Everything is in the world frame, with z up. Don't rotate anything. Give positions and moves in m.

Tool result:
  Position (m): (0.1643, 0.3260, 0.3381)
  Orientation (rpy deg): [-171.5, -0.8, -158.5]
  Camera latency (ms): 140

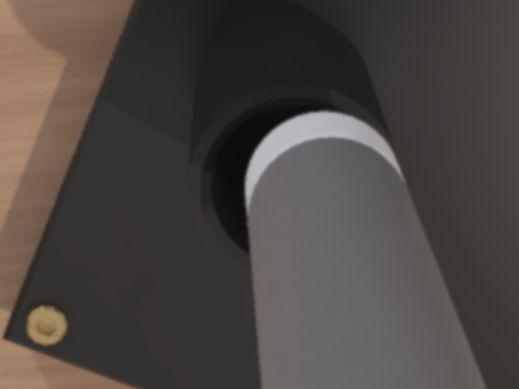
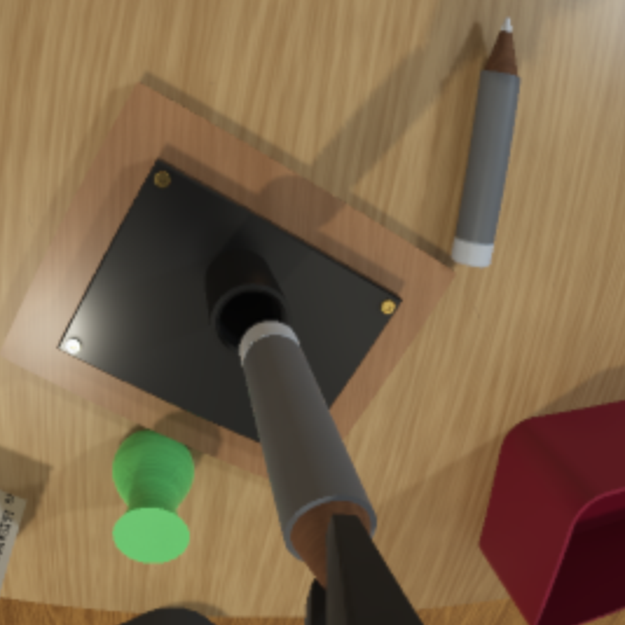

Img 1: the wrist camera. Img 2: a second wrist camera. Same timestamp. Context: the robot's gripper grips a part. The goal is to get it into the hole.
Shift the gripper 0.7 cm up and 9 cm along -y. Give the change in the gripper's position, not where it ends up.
(0.0000, -0.0900, 0.0070)
